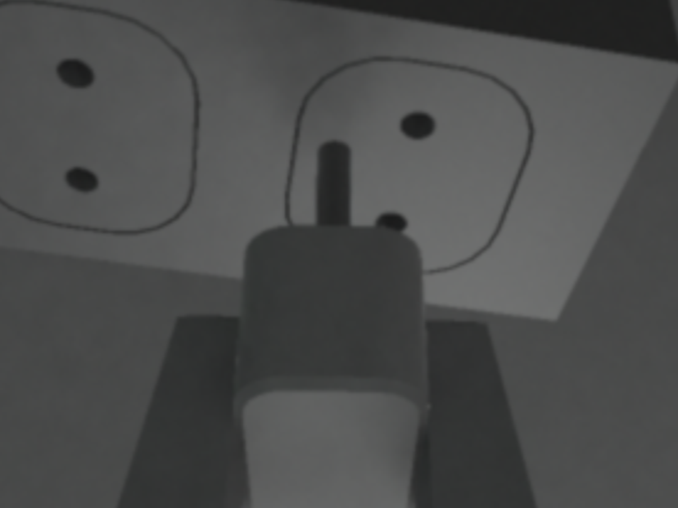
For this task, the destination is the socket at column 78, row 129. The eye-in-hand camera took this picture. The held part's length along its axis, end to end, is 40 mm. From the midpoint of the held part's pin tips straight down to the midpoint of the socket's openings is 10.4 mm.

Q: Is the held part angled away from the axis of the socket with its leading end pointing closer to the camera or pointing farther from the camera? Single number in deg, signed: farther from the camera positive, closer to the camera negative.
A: -1
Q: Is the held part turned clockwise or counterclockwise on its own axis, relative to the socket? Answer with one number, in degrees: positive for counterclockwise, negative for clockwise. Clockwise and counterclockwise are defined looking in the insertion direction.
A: +8
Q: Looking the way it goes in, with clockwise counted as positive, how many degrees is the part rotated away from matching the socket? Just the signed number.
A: -8
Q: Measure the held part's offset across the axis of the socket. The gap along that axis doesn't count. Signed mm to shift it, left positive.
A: 34.8 mm
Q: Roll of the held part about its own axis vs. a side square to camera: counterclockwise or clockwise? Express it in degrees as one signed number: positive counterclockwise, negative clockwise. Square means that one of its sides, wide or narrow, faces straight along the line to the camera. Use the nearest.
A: 0
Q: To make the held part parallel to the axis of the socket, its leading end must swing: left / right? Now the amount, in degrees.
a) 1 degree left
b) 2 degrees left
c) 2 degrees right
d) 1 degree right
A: c
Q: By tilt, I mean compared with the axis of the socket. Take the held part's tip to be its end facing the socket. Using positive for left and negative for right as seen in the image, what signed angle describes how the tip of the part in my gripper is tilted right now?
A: 2°
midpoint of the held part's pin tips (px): (333, 204)
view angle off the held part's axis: 46 degrees
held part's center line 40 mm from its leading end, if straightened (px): (316, 464)
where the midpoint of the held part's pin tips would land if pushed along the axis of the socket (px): (337, 150)
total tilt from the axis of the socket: 3 degrees
